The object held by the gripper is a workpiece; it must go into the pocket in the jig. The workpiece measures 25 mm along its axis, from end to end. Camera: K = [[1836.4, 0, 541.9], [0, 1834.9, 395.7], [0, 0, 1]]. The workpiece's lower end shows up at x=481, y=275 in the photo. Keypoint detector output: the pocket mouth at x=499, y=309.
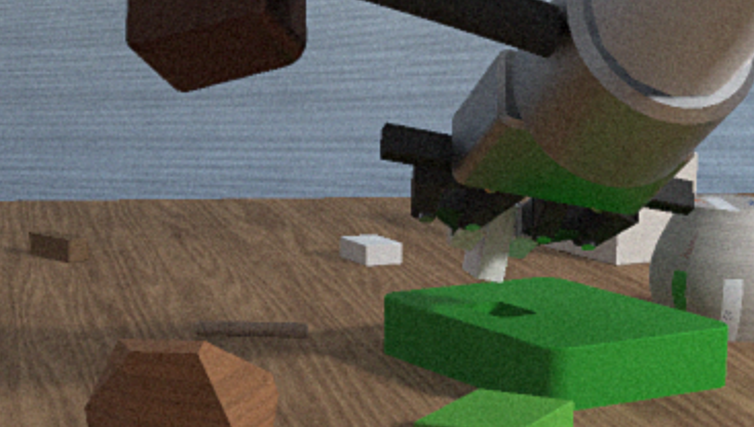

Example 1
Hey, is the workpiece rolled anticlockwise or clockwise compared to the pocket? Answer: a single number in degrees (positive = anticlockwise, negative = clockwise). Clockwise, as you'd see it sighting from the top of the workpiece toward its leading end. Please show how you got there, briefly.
Across its leading end, its midline runs from x=468, y=273 to x=494, y=278
Matched to the pocket, that would run from x=470, y=274 to x=492, y=277
So it's rolled about 18° clockwise
=> -18

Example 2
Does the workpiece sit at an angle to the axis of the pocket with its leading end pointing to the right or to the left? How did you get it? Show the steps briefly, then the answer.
Leading end at x=481, y=275
10 mm back along its center line: x=488, y=245
If it were straight, that would be at x=482, y=244
The difference has a component of 5.7 px to the right
At about 3.17 px/mm, that's 5.7 / 3.17 = 1.8 mm
Its top leans asin(1.8 / 10) = 10° that way, so its leading end points to the left
=> left

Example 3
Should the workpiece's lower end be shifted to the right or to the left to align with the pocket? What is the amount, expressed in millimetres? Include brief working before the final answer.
Leading end at x=481, y=275, pocket at x=499, y=309
Gap along the axis ≈ 12.0 mm
Pushed straight in, it lands at x=480, y=313
Its miss has a component of 18.7 px to the left
Scale that way ≈ 3.12 px/mm
Offset = 18.7 / 3.12 = 6.0 mm
=> right, 6.0 mm

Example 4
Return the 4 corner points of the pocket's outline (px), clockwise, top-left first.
x=459, y=305, x=498, y=300, x=541, y=313, x=501, y=318

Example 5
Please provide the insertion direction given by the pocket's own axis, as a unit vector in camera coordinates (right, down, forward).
[-0.03, 0.97, 0.24]

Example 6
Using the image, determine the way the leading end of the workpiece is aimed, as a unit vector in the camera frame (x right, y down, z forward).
[-0.21, 0.96, 0.19]

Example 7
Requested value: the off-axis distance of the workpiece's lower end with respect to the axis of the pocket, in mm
9.4 mm
